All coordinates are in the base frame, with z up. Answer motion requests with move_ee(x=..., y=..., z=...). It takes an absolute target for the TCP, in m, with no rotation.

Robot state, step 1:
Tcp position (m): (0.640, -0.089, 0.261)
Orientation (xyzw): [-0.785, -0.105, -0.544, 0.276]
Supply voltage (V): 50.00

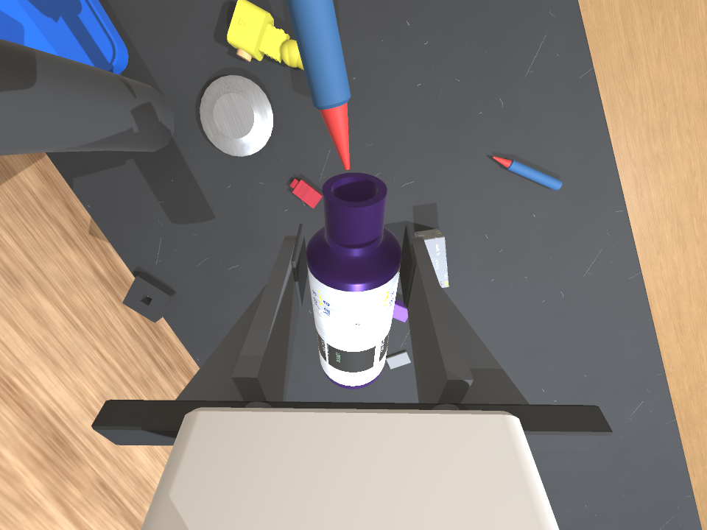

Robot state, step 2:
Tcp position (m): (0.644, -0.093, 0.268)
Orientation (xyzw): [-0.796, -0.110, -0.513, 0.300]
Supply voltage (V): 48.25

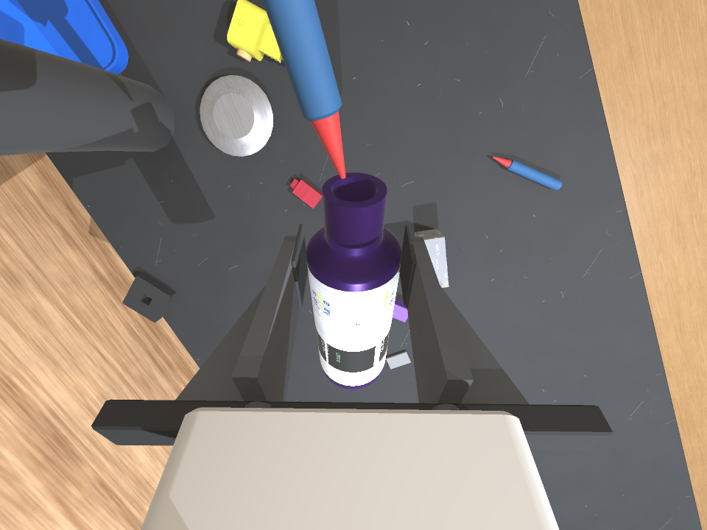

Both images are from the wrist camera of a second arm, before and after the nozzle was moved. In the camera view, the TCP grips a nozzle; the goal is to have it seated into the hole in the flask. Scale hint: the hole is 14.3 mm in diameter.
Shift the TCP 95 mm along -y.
move_ee(x=0.644, y=-0.188, z=0.268)
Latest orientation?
[-0.796, -0.110, -0.513, 0.300]
